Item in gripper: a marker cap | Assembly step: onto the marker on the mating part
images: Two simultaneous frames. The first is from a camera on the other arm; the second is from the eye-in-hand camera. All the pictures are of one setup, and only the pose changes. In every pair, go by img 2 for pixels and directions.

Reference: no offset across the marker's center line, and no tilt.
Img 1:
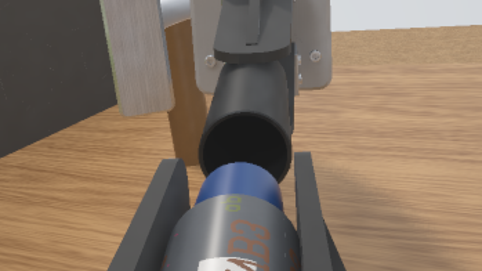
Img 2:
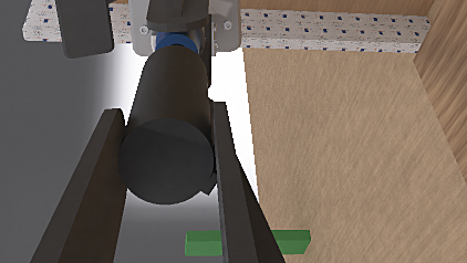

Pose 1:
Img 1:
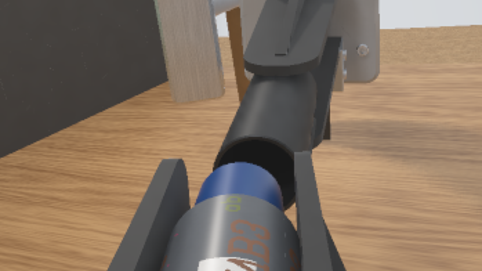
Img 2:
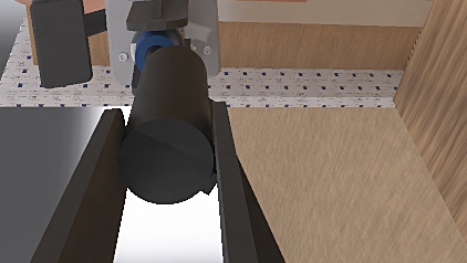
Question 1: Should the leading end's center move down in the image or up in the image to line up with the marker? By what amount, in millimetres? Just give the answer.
up, 1.8 mm
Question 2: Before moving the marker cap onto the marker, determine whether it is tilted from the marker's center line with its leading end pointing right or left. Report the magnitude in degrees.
right, 3 degrees

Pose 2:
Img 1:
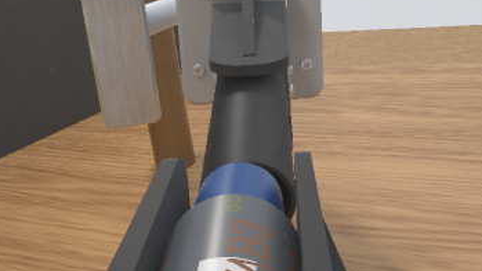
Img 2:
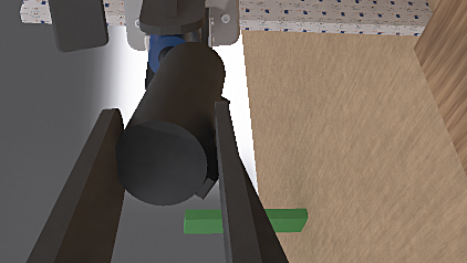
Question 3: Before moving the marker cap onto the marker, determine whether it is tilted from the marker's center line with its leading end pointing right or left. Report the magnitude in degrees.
right, 8 degrees

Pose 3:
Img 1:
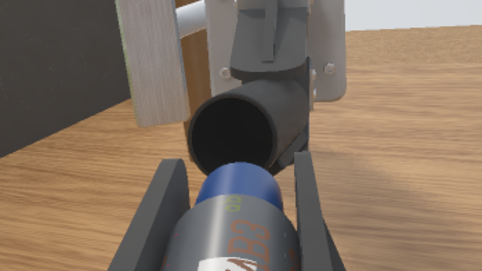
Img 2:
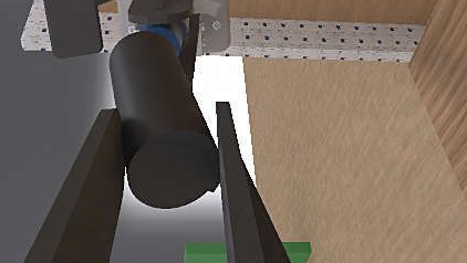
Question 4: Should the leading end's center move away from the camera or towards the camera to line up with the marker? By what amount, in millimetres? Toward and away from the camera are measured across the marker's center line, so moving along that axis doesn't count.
away, 1.6 mm
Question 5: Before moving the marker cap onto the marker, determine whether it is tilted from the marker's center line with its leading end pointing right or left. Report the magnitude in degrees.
left, 15 degrees

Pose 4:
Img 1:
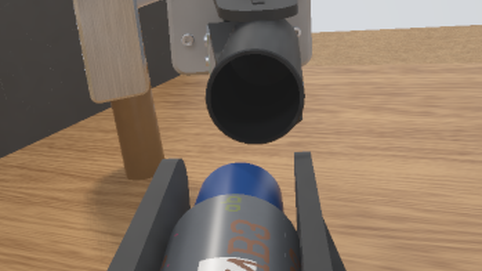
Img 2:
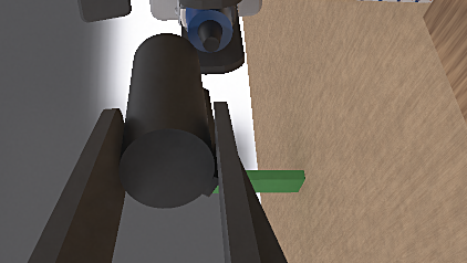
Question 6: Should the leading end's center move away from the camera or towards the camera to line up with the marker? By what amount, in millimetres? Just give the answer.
towards, 3.5 mm
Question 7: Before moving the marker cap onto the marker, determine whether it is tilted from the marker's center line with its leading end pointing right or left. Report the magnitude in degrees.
left, 3 degrees
